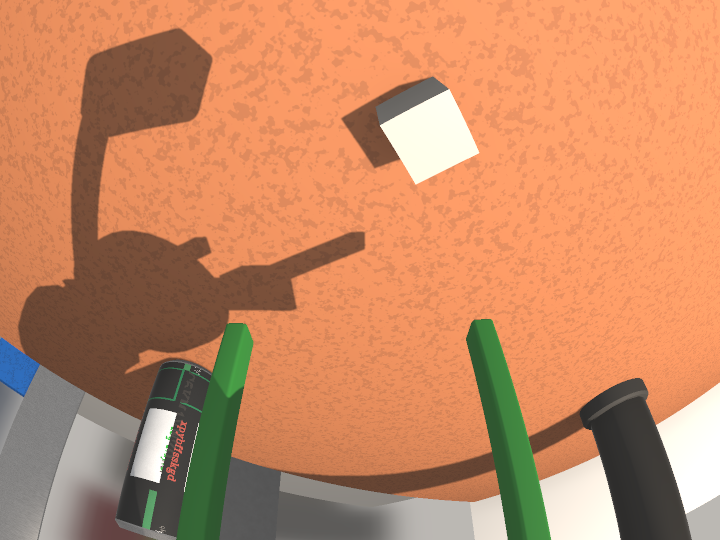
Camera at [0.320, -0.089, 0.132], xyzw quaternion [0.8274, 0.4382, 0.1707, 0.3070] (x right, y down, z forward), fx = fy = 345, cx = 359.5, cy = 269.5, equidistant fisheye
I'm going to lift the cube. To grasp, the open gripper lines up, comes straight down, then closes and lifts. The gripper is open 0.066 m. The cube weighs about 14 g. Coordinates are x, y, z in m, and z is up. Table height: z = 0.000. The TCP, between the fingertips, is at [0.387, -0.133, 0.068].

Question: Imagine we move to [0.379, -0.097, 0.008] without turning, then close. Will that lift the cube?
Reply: No.
